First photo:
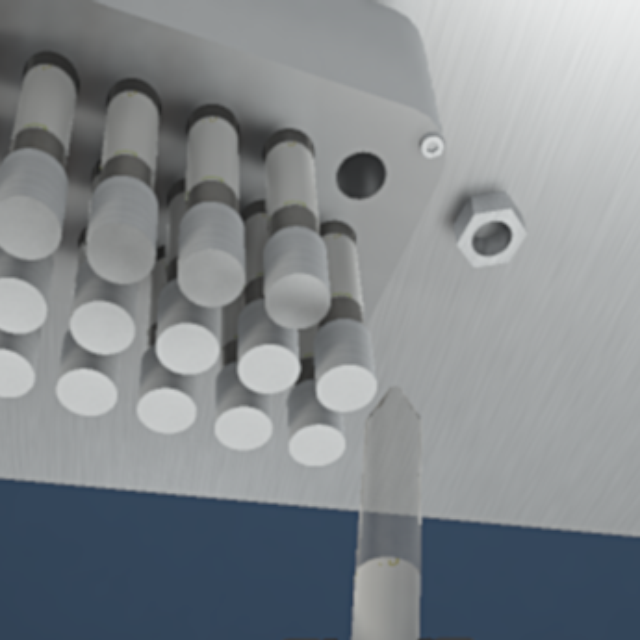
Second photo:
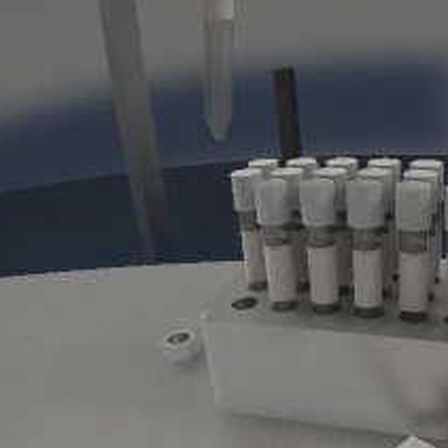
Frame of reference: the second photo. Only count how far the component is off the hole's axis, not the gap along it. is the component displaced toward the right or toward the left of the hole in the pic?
toward the left
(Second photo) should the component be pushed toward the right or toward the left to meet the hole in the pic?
toward the right
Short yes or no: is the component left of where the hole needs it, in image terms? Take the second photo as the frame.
Yes
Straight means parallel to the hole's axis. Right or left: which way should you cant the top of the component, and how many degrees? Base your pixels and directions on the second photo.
Left, 7 degrees
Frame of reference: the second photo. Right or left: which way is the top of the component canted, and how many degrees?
Right, 7 degrees
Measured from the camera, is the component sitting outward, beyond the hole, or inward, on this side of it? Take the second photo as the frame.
Outward
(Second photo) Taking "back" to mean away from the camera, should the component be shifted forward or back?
forward
